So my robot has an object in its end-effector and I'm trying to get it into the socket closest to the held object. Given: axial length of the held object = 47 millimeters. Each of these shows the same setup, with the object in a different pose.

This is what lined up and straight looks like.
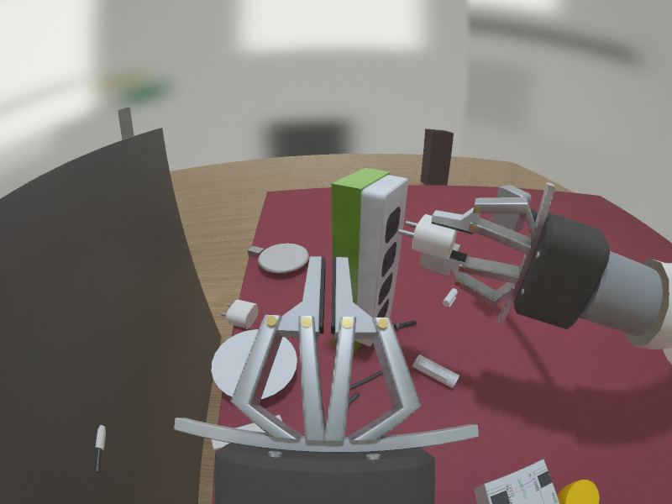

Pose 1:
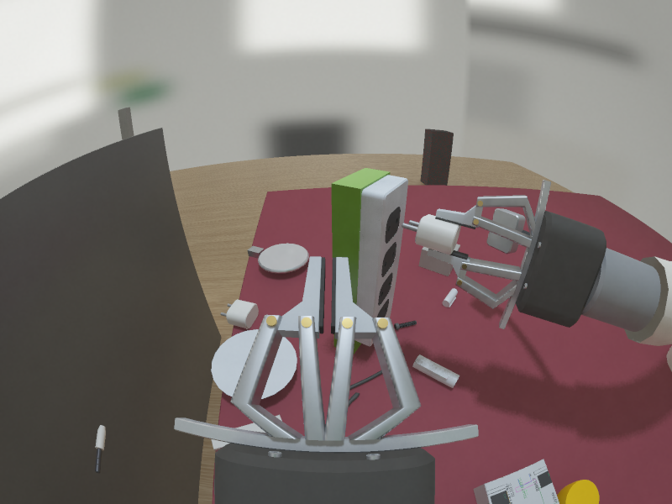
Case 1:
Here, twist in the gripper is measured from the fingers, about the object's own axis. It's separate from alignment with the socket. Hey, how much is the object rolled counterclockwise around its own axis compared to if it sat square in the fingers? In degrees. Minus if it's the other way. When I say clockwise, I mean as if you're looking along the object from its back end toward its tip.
0
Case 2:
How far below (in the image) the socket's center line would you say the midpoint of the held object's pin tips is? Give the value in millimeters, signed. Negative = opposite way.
-4
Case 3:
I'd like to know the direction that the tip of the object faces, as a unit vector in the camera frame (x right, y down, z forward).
[-0.83, -0.30, 0.46]
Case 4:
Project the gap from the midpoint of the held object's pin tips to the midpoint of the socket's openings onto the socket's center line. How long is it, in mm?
10 mm
